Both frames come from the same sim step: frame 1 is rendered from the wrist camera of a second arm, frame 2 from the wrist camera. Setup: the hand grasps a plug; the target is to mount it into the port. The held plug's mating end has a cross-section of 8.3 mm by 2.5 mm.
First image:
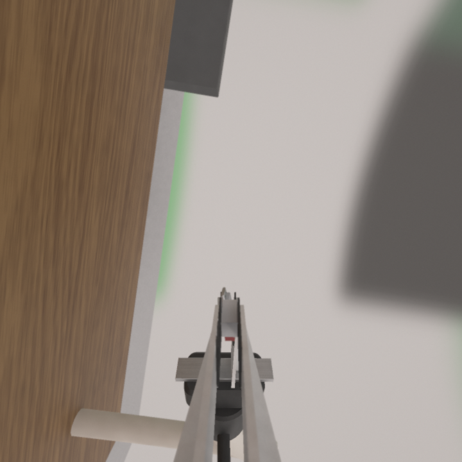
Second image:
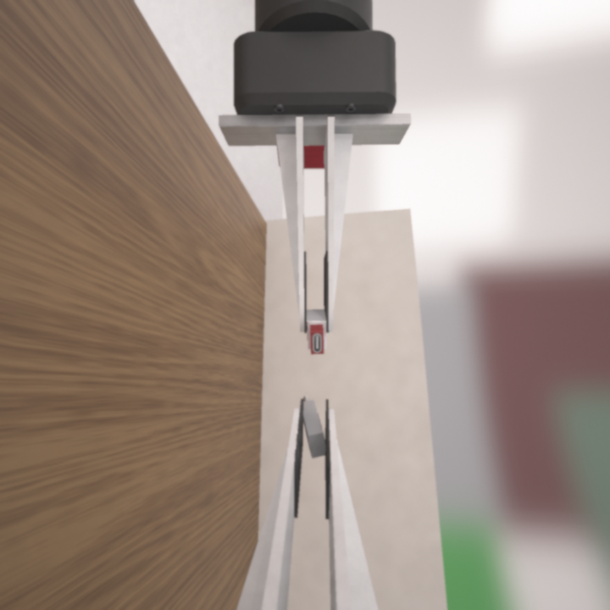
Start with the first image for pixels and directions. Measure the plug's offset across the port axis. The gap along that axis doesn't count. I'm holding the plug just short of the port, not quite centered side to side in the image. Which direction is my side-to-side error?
Leftward.
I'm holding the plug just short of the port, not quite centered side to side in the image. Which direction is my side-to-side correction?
Rightward.
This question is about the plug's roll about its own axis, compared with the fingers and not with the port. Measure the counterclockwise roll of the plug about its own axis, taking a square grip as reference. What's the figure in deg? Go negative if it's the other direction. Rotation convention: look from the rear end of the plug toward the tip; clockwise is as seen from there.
9.5
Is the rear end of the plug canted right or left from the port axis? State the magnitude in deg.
7.3° right
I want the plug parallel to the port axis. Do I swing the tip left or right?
Right
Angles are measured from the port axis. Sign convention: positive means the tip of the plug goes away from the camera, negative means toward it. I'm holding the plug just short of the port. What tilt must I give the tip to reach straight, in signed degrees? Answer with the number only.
-5.8
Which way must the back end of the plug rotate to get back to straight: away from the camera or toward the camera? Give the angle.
Away from the camera, 5.8°
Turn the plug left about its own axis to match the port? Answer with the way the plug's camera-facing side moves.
No
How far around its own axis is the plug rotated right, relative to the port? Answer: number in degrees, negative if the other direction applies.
-7.3
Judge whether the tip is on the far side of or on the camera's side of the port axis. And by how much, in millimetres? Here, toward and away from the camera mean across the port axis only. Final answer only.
32.3 mm to the far side
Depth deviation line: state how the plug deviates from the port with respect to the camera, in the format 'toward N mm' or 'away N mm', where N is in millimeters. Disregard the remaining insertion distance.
away 32.3 mm
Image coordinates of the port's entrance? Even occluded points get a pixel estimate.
[230, 332]
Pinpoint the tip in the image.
[223, 291]
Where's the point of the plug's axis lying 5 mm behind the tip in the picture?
[224, 295]
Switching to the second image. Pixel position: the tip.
[306, 403]
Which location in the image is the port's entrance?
[317, 343]
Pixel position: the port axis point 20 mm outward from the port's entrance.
[318, 365]
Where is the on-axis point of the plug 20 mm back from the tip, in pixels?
[312, 427]
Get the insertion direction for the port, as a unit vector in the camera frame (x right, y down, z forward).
[-0.01, -0.34, 0.94]
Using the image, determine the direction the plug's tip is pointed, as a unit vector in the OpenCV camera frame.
[-0.14, -0.24, 0.96]
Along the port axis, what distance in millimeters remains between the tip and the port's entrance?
0.9 mm
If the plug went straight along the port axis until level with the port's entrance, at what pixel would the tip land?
[306, 401]
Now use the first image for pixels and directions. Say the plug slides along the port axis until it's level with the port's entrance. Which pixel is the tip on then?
[223, 290]
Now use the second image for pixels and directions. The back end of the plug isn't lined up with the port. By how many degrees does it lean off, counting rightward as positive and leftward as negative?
+7.7°
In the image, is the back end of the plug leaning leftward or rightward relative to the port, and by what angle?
Rightward, 7.7°
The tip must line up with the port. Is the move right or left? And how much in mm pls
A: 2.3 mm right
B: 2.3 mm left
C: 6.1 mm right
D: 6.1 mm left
C
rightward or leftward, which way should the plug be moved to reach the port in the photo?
rightward
